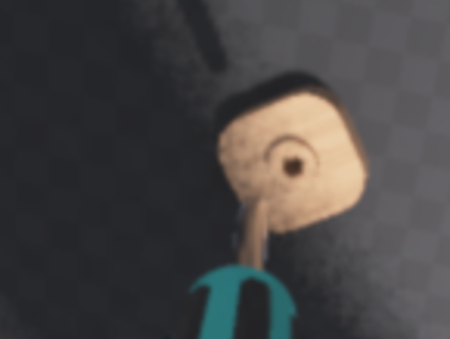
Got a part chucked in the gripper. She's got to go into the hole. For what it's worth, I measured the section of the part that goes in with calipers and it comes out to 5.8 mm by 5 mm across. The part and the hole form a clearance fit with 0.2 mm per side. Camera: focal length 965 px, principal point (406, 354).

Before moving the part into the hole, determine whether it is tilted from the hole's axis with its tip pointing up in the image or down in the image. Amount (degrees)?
6° down
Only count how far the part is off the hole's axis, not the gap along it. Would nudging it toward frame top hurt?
Yes
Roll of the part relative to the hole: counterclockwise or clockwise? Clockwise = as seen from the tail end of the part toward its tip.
Clockwise
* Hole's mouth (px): (291, 166)
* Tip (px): (254, 208)
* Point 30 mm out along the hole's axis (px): (266, 207)
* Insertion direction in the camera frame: [0.08, -0.47, 0.88]
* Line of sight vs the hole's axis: 20°
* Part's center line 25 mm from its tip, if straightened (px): (224, 253)
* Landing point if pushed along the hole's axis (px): (287, 156)
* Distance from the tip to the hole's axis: 2.5 mm
